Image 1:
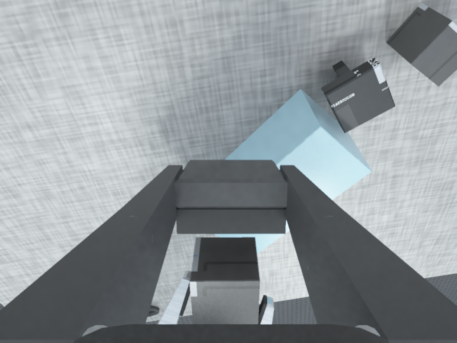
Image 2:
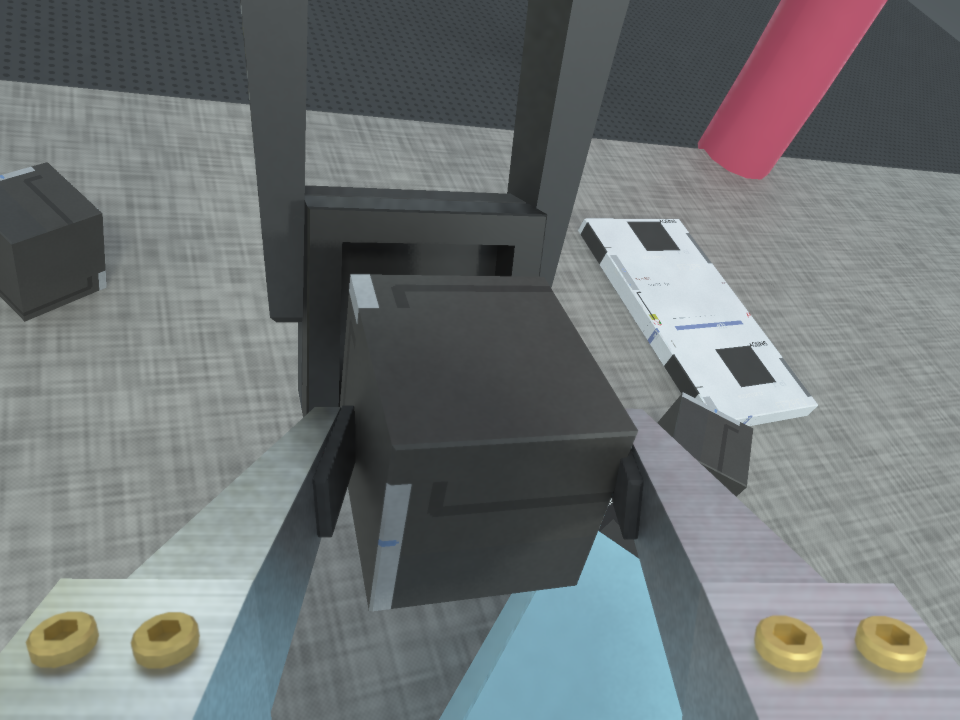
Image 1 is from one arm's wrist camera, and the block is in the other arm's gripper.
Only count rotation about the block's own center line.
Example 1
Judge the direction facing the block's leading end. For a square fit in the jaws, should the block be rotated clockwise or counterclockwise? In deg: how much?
Clockwise, 10 deg
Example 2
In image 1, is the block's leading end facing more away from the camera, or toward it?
Toward
